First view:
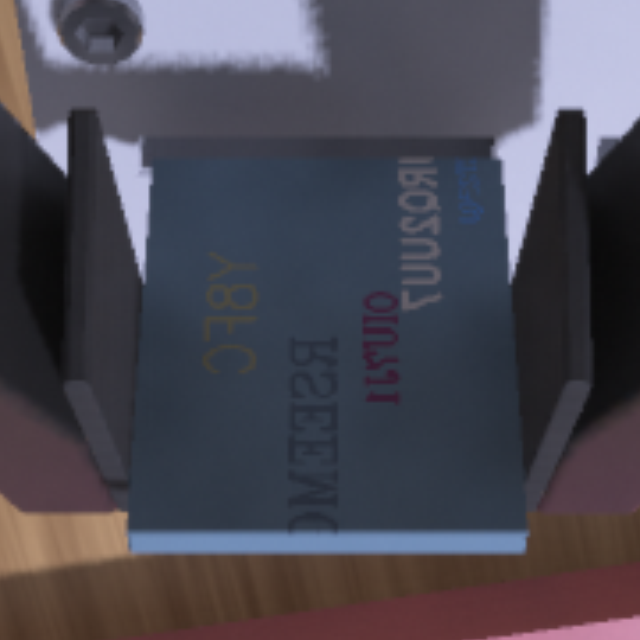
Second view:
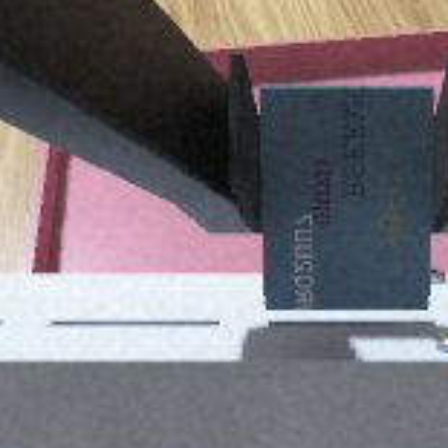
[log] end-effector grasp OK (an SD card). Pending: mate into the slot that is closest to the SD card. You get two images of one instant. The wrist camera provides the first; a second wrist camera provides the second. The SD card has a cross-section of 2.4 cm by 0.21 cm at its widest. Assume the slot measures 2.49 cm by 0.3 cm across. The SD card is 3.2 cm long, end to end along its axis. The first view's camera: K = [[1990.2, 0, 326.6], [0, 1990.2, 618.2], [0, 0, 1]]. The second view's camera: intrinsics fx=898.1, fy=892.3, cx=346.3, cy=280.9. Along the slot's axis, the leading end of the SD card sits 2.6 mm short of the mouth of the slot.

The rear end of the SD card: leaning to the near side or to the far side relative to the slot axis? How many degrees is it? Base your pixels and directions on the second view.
0°
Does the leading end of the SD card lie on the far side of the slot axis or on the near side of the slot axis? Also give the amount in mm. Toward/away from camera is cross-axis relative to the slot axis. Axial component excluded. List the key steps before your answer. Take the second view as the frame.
The second view: leading end at (346, 307), slot at (351, 322)
The first view: leading end at (327, 168), slot at (316, 155)
Let g be the gap along the axis, d the offset away from the second view's camera, and s the offset to the right in the second view
s ≈ -0.8 mm
In the second view it looks 2.2 mm out along the axis: 0.96 g + 0.28 d = 2.2
In the first view it looks 0.8 mm out along the axis: 0.68 g + 0.73 d = 0.8
Solving: g = 2.7 mm, d = -1.4 mm
Final answer: 1.4 mm to the near side
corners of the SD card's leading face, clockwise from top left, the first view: (152, 156), (502, 156), (499, 179), (154, 179)
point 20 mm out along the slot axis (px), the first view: (315, 372)
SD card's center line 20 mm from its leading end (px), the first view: (327, 390)
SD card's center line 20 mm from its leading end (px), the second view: (346, 171)
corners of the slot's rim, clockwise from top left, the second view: (268, 319), (434, 319), (436, 325), (267, 325)
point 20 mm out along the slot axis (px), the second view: (352, 189)
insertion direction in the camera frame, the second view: [0.00, 0.97, 0.24]
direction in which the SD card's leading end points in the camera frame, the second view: [0.00, 0.97, 0.24]
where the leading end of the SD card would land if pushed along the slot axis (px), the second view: (346, 325)
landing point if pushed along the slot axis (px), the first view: (327, 141)
